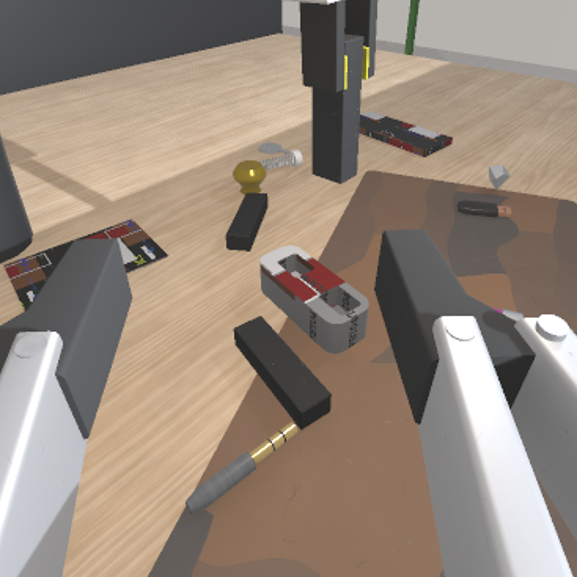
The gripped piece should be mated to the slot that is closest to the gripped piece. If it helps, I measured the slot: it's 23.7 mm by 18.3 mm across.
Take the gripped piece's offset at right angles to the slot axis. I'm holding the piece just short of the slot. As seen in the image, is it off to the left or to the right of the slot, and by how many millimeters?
To the left, 7 mm
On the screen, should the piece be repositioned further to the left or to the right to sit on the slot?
It should be repositioned further to the right.
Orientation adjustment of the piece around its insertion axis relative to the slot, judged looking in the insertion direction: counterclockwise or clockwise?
clockwise
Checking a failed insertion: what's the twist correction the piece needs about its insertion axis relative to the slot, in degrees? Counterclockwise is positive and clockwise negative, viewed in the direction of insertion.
-11°
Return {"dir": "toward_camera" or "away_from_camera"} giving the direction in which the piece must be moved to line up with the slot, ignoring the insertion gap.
{"dir": "toward_camera"}
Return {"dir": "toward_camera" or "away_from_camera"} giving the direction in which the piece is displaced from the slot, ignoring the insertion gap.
{"dir": "away_from_camera"}
